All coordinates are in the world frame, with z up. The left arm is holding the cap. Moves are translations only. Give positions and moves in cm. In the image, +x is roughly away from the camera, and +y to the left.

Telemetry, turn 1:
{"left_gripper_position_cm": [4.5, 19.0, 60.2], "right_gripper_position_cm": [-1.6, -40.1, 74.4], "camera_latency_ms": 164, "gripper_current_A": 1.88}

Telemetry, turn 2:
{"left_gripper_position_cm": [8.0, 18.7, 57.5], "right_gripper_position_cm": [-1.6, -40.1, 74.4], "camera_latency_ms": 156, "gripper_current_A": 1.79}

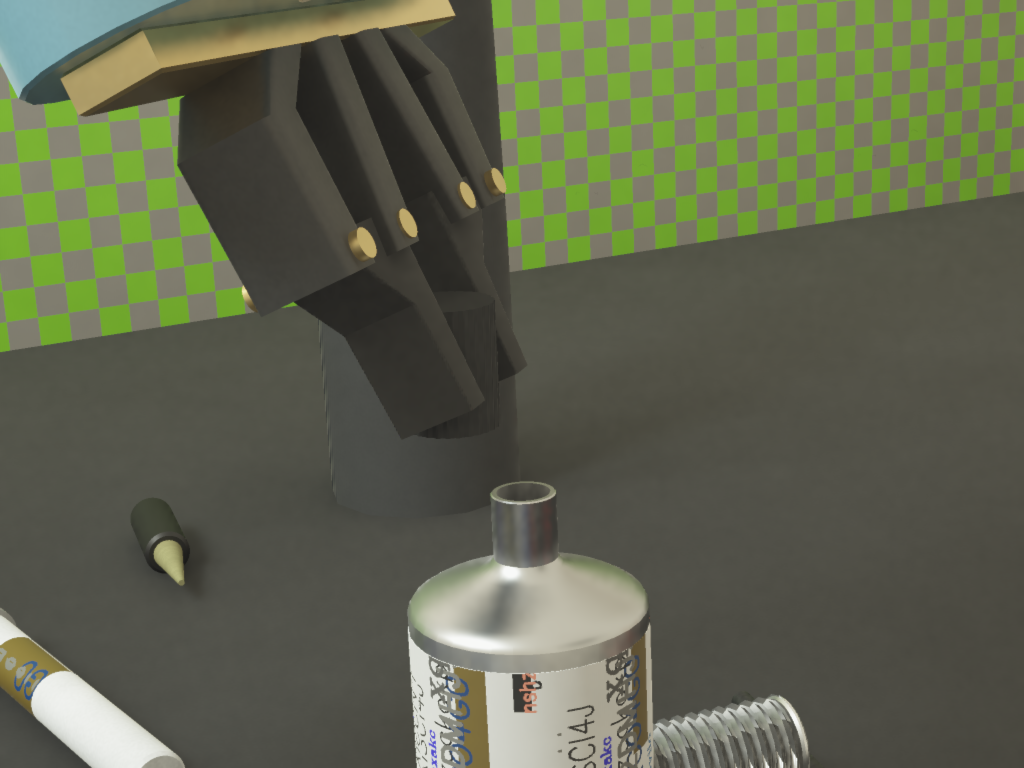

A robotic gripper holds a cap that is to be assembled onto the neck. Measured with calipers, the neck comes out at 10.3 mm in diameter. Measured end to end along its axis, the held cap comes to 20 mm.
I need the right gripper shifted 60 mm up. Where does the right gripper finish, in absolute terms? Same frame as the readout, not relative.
[-1.6, -40.1, 80.4]
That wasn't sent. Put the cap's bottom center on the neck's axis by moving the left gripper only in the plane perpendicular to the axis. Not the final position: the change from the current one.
[-0.6, -1.0, 0.0]
